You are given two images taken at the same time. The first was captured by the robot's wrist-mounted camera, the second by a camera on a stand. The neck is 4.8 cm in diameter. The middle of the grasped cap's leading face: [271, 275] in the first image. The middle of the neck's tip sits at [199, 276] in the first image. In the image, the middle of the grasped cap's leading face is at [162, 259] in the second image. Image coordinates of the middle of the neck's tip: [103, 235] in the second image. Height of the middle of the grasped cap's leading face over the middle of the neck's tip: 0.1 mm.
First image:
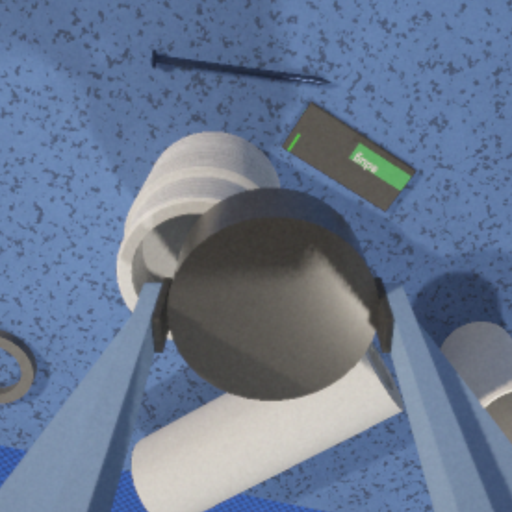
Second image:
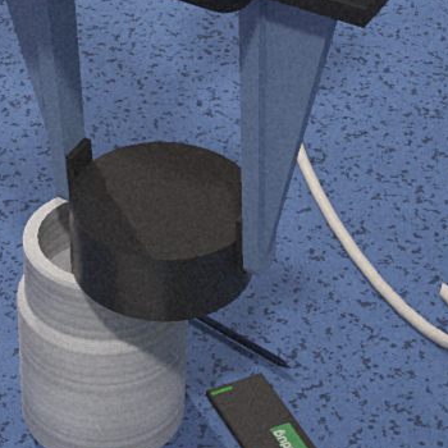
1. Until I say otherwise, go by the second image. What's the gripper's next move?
Shift the grasped cap 17.5 mm left and 10.8 mm away from the camera. Then slide it straight on.
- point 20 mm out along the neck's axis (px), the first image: [193, 311]
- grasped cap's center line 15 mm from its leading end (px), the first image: [272, 300]
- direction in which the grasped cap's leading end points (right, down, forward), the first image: [-0.03, -0.40, 0.92]
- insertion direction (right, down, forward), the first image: [-0.03, -0.40, 0.92]
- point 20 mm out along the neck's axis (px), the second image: [103, 182]
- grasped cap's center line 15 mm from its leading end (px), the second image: [163, 219]
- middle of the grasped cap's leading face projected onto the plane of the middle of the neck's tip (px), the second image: [162, 259]
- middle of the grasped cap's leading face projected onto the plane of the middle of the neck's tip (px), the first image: [271, 275]

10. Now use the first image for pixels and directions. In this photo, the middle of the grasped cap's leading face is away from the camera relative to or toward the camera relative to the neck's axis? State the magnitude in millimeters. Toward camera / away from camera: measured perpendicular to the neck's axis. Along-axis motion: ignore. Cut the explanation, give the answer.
toward, 1.9 mm

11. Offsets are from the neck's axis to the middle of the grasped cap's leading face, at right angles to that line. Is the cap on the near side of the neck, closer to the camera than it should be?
Yes
